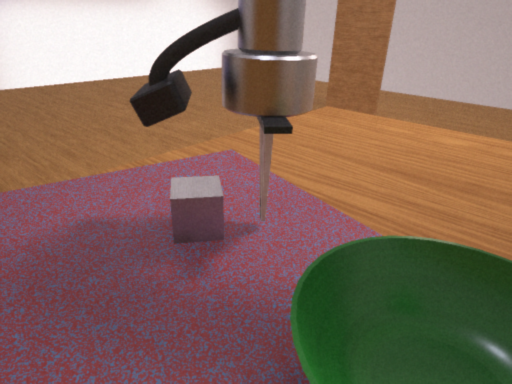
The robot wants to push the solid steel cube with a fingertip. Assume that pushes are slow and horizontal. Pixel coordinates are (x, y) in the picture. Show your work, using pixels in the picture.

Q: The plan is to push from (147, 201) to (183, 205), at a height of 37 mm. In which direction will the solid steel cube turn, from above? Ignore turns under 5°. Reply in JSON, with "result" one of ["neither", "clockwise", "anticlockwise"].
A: Center of mass: (197, 208)
Looking along the push, its line passes 23 mm right of the center of mass.
Pushing on the right turns it counterclockwise.
Answer: {"result": "anticlockwise"}
